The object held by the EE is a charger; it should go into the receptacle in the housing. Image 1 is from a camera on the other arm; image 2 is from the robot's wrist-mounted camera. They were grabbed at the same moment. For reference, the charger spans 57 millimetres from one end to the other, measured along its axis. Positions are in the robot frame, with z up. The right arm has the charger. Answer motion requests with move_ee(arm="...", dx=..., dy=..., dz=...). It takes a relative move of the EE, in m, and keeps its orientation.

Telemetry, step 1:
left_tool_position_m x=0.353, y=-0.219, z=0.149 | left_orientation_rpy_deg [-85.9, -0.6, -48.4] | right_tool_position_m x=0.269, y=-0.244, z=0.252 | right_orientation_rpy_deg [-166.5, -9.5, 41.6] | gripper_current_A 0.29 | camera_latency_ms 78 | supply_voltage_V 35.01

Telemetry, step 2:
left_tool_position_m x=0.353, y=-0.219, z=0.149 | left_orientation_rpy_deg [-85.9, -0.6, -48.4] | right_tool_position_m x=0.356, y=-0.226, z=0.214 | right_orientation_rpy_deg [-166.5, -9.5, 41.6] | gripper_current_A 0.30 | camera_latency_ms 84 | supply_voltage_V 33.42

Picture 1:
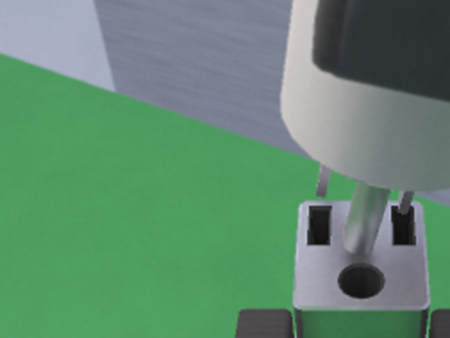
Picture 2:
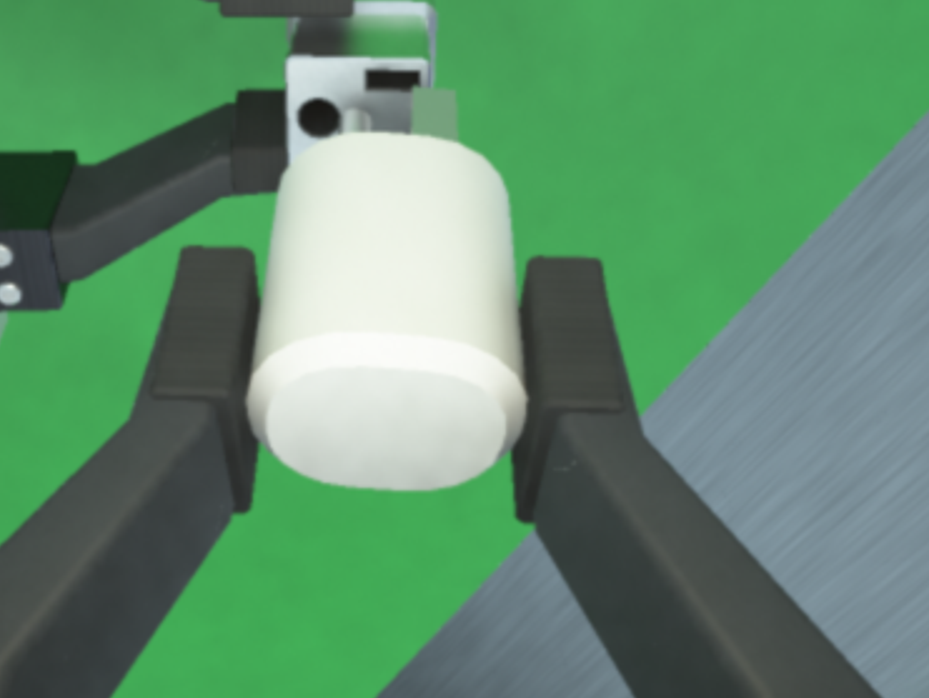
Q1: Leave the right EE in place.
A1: move_ee(arm="right", dx=0.000, dy=0.000, dz=0.000)
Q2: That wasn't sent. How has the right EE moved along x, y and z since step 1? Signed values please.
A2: x=0.087, y=0.018, z=-0.038
